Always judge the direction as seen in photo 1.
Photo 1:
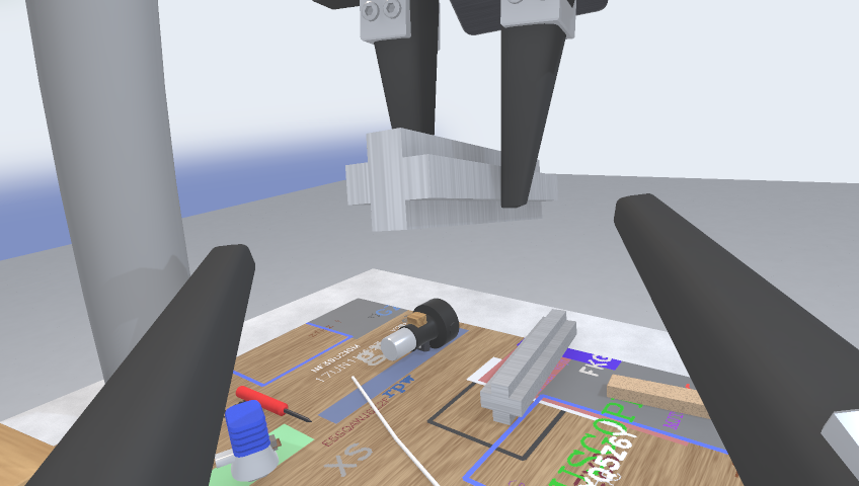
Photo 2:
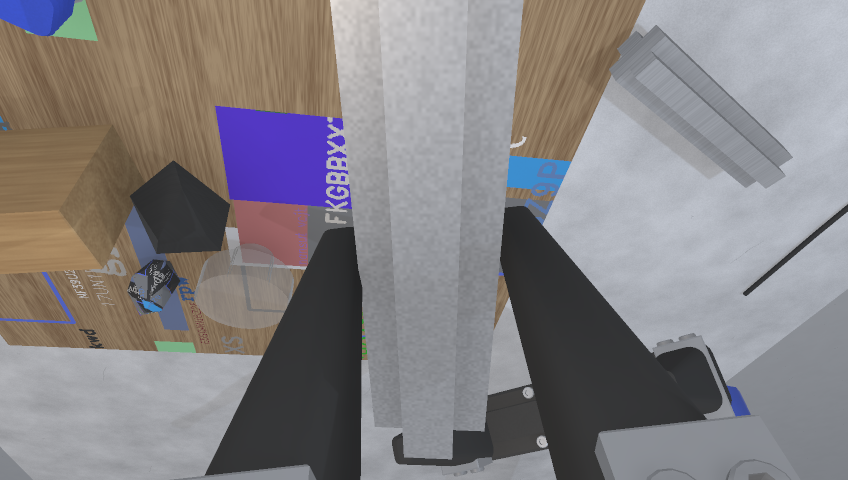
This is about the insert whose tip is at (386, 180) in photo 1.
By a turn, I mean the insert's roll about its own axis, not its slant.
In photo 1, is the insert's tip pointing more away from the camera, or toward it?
toward
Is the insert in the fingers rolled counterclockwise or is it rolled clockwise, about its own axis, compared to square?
counterclockwise
